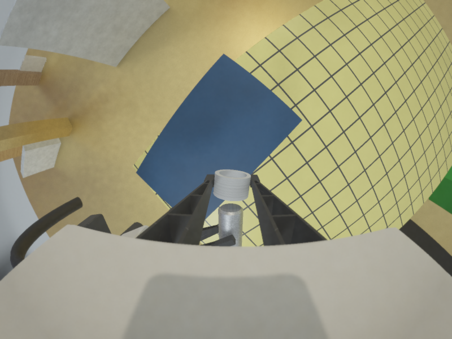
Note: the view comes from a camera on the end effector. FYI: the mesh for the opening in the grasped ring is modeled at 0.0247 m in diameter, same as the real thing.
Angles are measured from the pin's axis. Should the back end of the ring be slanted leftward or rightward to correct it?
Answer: It should be slanted leftward.
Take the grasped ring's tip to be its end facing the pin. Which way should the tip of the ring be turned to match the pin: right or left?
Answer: Right
